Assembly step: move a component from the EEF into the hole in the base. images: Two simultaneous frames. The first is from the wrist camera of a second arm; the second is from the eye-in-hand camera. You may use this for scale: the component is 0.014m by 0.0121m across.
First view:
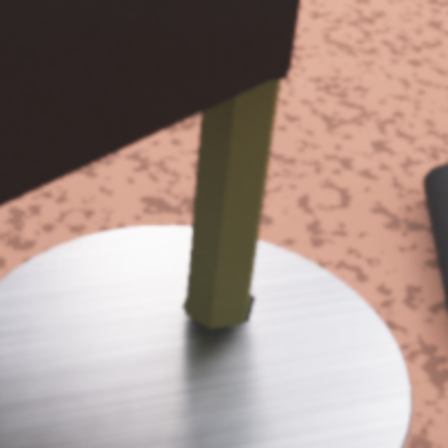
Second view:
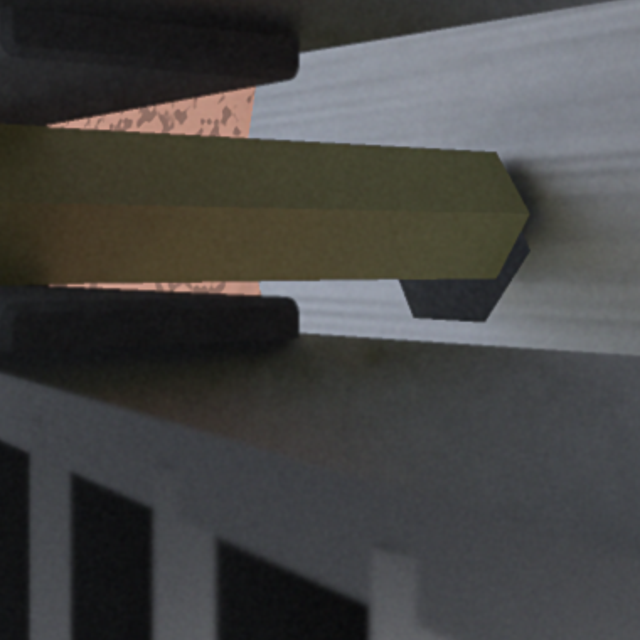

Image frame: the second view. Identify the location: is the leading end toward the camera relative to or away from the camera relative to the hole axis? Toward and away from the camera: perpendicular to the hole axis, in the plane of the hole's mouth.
toward
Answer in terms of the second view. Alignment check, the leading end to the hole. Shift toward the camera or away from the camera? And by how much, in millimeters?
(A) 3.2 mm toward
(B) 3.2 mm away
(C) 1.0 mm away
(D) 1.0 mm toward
C
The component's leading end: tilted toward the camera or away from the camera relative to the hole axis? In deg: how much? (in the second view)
toward, 0.6 deg
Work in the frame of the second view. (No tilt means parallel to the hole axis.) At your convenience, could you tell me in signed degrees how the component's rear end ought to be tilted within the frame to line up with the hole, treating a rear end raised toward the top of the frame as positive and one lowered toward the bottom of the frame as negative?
+7.8°
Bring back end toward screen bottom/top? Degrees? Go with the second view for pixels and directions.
Toward screen top, 7.8°
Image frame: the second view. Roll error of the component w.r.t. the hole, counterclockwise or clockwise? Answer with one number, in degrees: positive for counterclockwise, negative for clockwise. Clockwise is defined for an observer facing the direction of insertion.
0.0
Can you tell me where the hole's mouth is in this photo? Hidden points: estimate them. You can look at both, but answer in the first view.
[218, 302]
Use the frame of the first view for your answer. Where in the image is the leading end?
[216, 310]
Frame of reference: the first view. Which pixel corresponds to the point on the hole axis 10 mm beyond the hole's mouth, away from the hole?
[224, 263]
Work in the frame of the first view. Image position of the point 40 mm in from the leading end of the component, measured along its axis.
[239, 114]
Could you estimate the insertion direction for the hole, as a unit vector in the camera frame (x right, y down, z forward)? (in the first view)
[-0.02, 0.69, 0.72]
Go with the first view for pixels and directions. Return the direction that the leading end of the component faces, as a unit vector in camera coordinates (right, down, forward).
[-0.02, 0.78, 0.62]
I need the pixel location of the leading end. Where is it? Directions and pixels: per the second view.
[464, 216]
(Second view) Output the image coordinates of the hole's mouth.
[454, 250]
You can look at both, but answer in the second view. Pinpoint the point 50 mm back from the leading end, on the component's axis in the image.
[29, 207]
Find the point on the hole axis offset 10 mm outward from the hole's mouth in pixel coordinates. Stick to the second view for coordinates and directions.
[385, 236]
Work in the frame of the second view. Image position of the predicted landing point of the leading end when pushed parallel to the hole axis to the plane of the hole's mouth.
[471, 217]
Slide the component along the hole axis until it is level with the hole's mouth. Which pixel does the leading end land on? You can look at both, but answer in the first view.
[216, 314]
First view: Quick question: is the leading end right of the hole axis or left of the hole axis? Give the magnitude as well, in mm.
left, 0.2 mm
